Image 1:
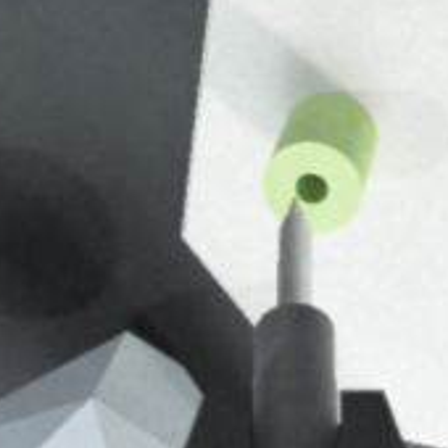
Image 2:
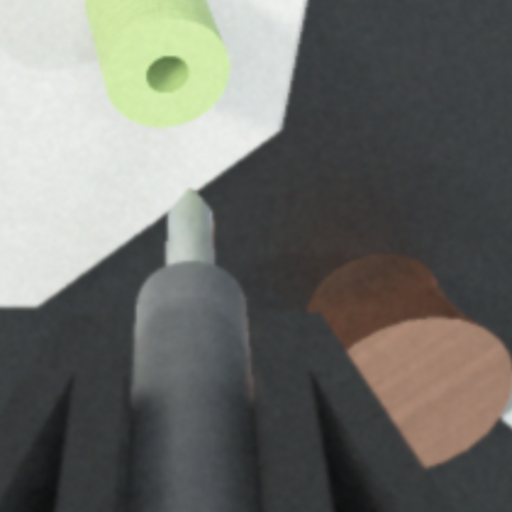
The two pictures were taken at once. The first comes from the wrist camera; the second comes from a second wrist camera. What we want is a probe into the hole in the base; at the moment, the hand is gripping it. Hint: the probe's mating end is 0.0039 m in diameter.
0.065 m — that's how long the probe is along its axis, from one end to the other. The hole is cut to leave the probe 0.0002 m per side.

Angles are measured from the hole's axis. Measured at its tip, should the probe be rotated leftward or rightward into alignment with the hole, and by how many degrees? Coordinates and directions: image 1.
Rightward, 13°
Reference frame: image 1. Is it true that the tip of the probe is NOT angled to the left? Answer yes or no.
no
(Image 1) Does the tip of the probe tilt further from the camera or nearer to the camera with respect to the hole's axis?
nearer
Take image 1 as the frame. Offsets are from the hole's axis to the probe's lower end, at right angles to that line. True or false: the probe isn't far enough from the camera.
True
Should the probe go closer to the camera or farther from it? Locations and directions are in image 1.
Farther
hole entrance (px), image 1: (311, 188)
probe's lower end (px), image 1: (295, 199)
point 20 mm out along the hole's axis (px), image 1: (282, 270)
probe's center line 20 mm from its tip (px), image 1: (295, 320)
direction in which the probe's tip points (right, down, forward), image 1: [0.00, -0.74, 0.68]
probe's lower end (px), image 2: (190, 190)
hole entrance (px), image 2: (167, 74)
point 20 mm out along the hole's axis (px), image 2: (207, 196)
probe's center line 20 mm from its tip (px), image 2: (191, 297)
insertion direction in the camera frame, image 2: [-0.16, -0.52, 0.84]
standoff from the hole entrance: 12 mm
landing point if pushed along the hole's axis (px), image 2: (167, 117)
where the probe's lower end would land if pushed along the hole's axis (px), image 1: (312, 152)
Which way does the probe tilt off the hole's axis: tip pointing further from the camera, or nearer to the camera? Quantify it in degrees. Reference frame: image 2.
further, 14°
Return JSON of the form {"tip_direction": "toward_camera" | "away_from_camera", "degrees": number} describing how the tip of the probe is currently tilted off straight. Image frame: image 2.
{"tip_direction": "away_from_camera", "degrees": 14}
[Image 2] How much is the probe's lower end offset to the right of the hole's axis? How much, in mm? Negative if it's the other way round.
-1
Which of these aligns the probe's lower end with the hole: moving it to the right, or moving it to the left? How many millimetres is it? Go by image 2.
right, 1 mm
